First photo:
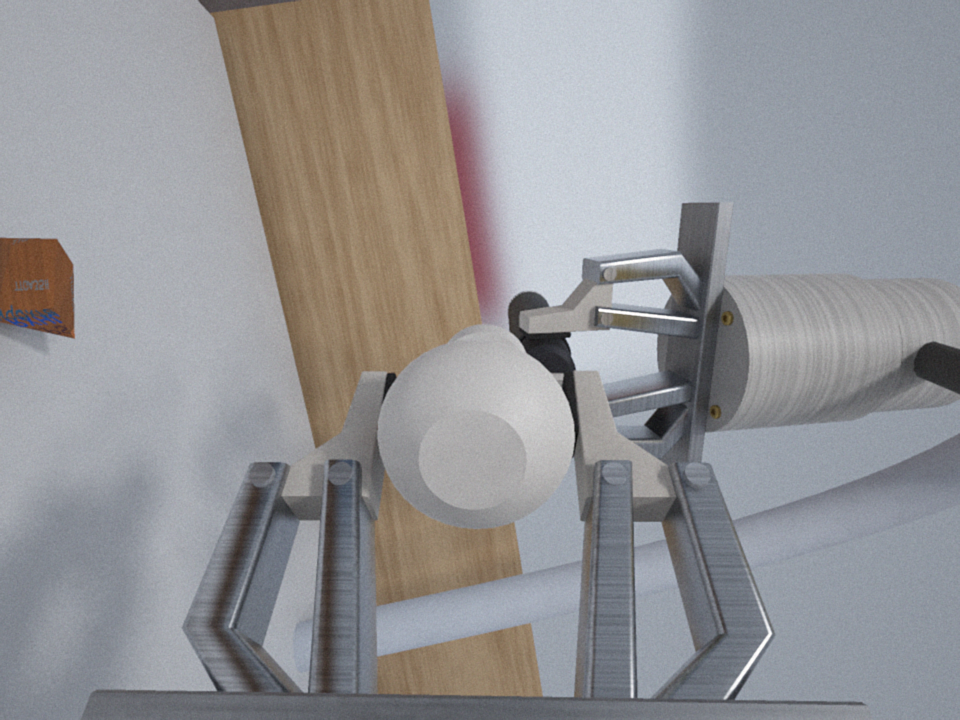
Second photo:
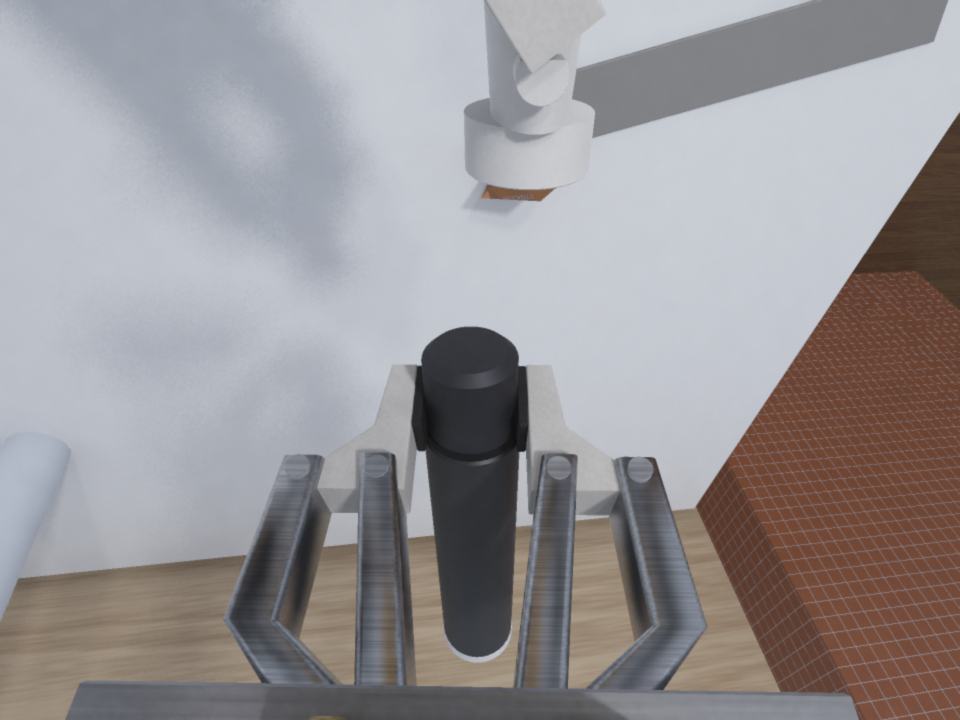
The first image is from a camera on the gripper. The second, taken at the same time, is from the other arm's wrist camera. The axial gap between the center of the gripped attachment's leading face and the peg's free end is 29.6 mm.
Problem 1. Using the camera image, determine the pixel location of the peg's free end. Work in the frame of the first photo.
(546, 375)
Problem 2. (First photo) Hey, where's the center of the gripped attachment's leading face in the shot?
(484, 367)
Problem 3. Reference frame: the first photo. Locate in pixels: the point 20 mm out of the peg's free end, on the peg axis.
(552, 395)
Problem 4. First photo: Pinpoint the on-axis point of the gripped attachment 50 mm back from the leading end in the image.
(475, 441)
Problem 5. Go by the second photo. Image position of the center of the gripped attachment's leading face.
(526, 167)
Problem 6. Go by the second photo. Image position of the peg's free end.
(469, 348)
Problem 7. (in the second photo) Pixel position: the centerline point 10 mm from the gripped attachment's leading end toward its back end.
(528, 113)
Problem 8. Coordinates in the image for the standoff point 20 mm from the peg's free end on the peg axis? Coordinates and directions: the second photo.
(467, 260)
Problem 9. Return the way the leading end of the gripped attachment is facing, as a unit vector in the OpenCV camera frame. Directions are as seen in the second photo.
[0.01, 0.79, 0.61]
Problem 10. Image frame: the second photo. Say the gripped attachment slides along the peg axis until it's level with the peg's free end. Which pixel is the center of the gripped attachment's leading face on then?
(521, 296)
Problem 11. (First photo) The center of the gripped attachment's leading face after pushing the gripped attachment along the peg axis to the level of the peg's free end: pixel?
(486, 341)
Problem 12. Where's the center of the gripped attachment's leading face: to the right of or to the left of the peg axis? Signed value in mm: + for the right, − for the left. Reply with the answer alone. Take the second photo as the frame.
10.9
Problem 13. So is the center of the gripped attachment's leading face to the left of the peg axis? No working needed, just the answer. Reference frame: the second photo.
no
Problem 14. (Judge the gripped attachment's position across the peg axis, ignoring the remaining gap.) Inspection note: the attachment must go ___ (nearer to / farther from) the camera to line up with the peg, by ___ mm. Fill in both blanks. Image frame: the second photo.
Nearer to, 19.8 mm
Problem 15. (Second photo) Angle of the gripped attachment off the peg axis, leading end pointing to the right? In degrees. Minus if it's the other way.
0
